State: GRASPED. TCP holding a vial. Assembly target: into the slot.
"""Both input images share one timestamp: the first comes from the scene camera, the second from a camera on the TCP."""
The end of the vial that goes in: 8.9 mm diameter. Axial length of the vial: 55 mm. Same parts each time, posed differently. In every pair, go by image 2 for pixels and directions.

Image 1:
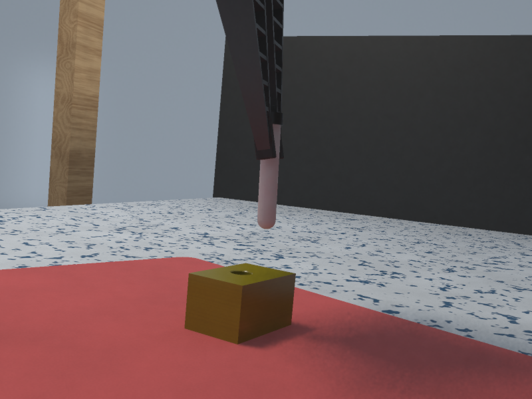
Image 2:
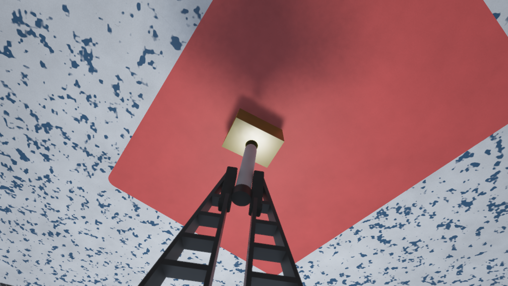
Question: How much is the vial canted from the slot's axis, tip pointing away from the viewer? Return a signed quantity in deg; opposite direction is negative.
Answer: -2
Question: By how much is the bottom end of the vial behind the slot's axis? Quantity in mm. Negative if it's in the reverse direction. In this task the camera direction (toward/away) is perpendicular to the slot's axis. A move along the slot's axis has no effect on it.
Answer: -10.4
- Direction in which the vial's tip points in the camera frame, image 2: [0.09, -0.47, 0.88]

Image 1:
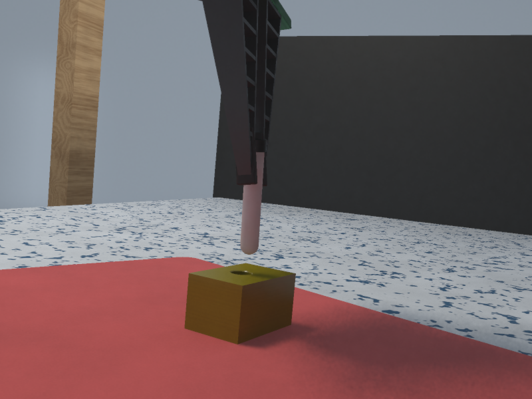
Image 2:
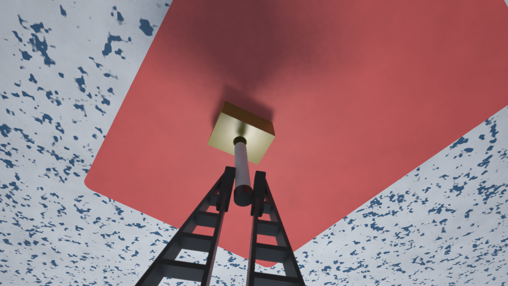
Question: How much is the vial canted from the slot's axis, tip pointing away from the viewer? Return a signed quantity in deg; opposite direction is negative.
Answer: 0
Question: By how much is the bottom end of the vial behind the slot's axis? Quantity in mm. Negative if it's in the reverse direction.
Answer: -3.1
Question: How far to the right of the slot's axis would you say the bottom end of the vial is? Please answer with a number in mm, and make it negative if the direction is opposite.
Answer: +0.4
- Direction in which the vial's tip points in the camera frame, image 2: [-0.09, -0.51, 0.85]

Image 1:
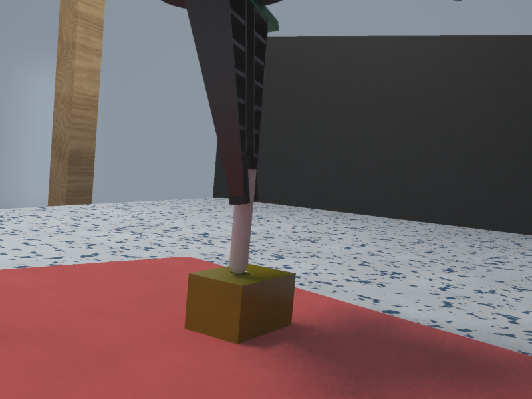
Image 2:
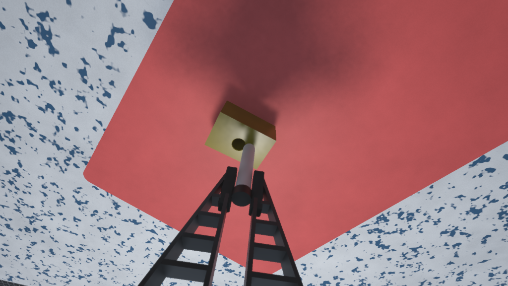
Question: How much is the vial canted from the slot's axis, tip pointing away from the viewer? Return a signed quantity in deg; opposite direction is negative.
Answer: 0
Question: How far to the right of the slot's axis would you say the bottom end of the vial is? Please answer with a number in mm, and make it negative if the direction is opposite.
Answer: +8.4
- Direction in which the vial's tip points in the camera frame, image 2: [0.06, -0.49, 0.87]

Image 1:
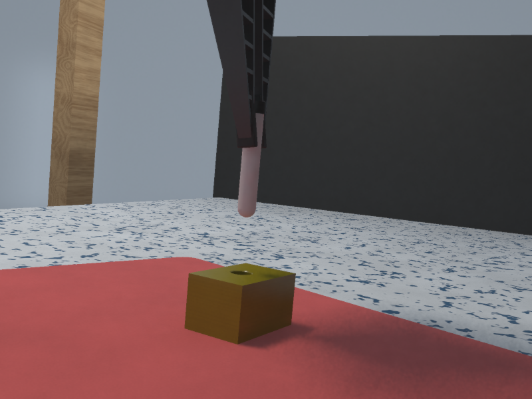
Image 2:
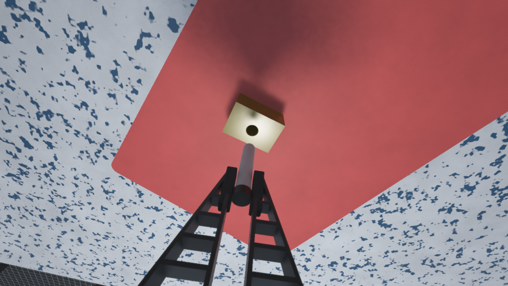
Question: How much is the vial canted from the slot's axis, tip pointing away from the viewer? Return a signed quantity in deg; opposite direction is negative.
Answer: 0
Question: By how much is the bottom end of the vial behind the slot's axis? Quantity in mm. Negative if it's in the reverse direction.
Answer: 0.0
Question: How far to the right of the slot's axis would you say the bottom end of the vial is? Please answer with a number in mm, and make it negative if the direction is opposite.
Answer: 0.0
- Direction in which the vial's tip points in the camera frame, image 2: [0.06, -0.49, 0.87]
